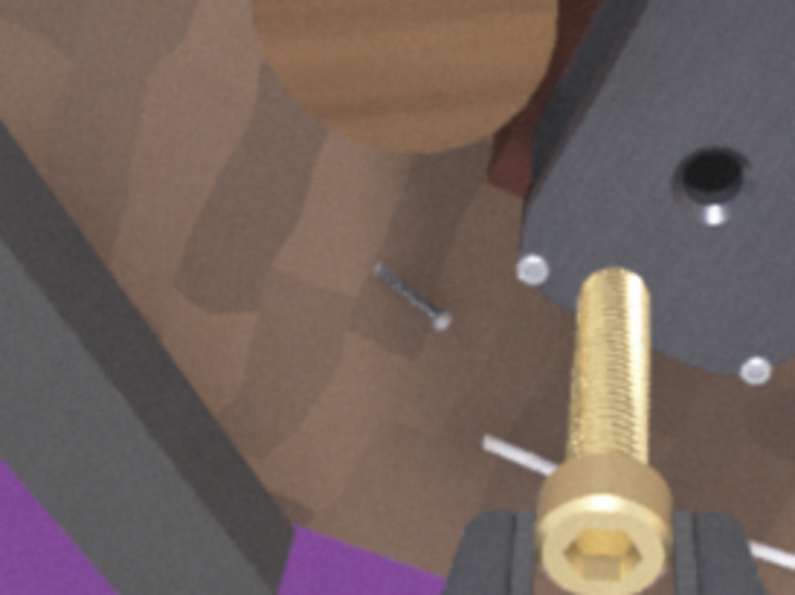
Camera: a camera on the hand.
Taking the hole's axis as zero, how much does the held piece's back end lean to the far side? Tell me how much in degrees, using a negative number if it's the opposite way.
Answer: 0
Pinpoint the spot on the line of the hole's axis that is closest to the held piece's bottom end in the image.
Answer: (731, 307)
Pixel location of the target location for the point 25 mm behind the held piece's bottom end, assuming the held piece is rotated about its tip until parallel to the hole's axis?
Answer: (615, 399)
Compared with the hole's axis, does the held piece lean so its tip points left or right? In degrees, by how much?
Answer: right, 2°
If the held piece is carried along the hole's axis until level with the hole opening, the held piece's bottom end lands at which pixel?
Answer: (612, 175)
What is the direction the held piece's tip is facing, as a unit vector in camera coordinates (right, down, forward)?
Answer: [0.04, -0.60, 0.80]
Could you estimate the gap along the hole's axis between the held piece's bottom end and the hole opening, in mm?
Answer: 38.1 mm
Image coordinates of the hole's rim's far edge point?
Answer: (715, 212)
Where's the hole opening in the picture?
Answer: (713, 185)
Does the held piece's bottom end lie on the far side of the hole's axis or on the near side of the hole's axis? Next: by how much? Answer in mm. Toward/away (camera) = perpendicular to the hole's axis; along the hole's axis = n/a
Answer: near side, 3.5 mm
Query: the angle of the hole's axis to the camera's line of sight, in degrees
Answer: 28°
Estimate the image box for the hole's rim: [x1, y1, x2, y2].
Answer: [683, 157, 744, 212]
